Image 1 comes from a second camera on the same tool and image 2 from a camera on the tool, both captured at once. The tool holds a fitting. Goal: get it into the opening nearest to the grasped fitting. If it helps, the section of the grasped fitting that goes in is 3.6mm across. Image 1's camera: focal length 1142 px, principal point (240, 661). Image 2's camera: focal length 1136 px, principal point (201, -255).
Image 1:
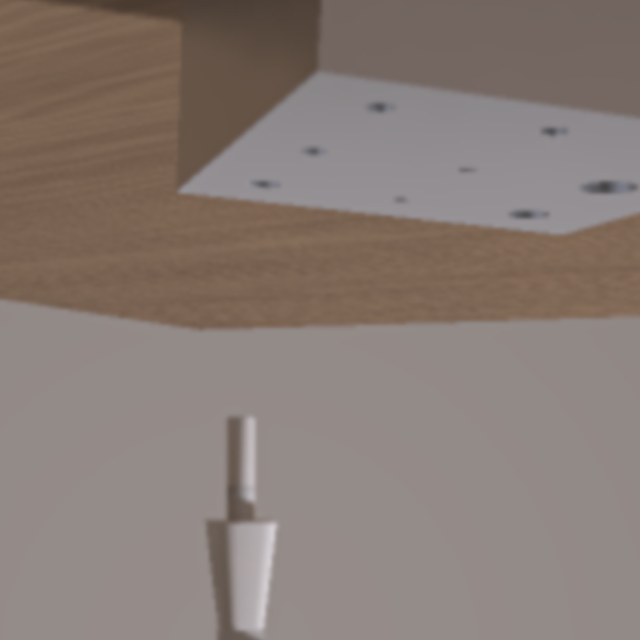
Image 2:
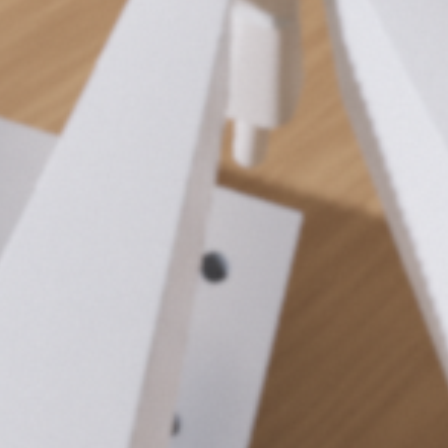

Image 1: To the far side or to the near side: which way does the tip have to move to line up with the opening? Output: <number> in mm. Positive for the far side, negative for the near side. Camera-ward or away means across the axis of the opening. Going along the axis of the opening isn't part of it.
0.2

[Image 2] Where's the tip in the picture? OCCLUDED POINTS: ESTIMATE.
(250, 153)

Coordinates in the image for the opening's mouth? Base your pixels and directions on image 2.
(214, 266)

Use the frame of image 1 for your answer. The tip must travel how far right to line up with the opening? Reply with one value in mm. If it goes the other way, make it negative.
1.6

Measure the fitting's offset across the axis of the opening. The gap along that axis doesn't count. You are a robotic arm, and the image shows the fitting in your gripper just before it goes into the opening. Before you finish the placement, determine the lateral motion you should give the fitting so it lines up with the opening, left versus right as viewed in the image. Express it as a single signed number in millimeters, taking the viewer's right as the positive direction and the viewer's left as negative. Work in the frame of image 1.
+1.6 mm

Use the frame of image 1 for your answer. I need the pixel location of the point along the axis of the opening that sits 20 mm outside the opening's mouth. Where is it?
(256, 347)

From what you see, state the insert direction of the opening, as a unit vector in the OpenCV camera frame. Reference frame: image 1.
[0.05, -0.98, -0.19]

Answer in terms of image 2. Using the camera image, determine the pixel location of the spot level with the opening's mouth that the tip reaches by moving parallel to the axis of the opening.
(227, 269)

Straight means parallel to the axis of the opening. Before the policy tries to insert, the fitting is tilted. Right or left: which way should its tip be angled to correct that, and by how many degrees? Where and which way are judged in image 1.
Right, 3 degrees

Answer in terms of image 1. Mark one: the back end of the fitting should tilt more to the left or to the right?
left

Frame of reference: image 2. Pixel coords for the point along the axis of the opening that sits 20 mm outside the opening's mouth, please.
(228, 190)

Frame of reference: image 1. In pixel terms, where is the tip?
(240, 417)

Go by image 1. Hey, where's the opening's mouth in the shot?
(264, 184)

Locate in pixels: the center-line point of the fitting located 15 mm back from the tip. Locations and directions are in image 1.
(240, 532)

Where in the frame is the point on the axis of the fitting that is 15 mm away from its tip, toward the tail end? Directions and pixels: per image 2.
(258, 77)

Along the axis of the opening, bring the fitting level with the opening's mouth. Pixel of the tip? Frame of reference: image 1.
(251, 183)
